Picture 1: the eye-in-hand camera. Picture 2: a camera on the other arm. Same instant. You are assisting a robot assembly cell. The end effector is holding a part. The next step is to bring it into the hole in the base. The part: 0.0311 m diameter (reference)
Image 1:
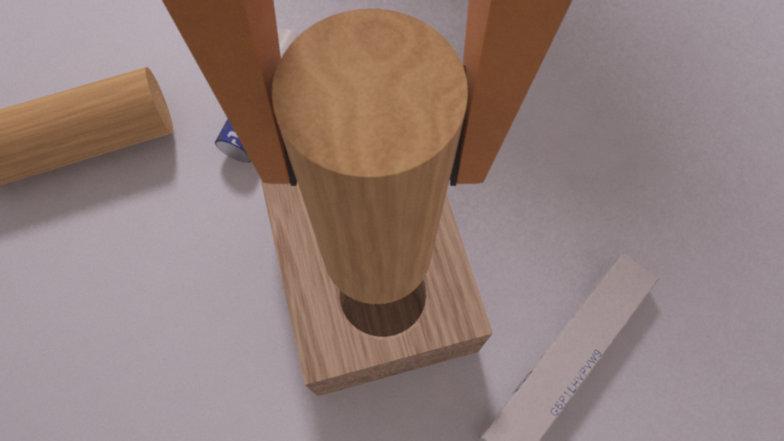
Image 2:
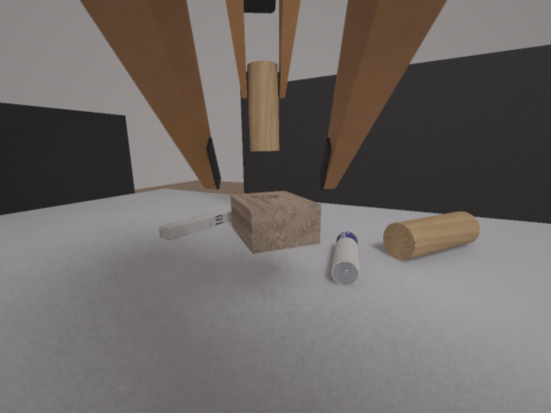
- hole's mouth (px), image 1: (382, 292)
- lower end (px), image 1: (377, 251)
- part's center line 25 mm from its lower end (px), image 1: (375, 220)
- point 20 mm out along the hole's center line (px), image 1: (381, 277)
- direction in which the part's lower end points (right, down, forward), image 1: [0.00, 0.35, 0.94]
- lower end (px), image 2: (264, 150)
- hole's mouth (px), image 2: (264, 196)
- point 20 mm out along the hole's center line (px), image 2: (264, 178)
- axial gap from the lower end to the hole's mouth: 49 mm
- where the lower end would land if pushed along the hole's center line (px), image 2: (265, 195)
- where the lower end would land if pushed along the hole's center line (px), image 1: (380, 294)

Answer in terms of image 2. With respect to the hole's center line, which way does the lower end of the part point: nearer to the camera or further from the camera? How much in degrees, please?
nearer, 1 degree

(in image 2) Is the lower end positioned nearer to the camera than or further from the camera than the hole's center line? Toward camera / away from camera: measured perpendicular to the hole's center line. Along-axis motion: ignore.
further

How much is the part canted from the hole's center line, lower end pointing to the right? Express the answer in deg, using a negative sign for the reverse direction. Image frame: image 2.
1

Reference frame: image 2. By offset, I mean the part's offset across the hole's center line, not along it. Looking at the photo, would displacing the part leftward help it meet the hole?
Yes

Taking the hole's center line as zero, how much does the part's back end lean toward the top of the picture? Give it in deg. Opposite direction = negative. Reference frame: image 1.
-1
